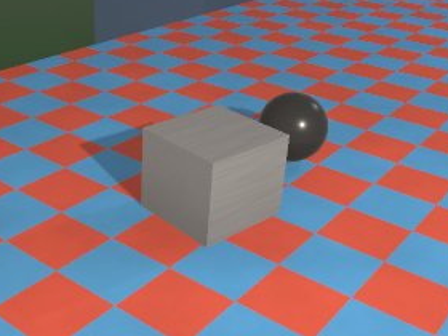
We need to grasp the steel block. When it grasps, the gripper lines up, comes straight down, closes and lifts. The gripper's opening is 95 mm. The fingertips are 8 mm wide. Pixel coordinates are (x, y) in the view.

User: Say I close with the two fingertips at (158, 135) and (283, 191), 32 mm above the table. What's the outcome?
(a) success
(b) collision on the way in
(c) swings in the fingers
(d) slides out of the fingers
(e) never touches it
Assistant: a
